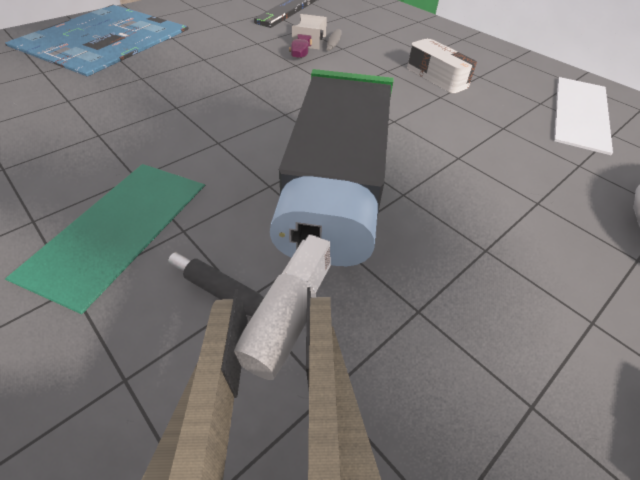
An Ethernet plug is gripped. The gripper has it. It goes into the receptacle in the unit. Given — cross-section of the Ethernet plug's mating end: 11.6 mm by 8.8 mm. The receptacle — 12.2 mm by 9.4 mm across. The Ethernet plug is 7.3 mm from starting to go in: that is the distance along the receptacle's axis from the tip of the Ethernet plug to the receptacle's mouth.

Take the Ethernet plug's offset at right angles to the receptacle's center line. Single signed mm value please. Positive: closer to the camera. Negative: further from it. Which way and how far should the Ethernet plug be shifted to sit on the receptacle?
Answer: -4.1
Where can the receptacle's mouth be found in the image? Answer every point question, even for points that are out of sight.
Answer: [308, 238]
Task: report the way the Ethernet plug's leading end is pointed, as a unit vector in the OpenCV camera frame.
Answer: [0.42, -0.71, 0.57]
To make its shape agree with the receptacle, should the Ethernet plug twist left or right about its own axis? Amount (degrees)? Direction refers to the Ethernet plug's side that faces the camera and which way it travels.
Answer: 3° right
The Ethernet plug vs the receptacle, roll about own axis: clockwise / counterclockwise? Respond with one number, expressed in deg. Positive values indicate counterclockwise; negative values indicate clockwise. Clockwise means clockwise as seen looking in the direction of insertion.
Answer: 3
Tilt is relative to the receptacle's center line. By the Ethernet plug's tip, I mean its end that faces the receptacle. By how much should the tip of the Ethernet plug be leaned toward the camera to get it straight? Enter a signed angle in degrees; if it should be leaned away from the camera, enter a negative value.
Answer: -5°
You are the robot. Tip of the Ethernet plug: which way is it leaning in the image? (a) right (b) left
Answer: a
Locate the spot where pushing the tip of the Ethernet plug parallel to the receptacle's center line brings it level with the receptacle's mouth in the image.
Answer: [324, 232]
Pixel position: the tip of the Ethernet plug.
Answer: [320, 250]
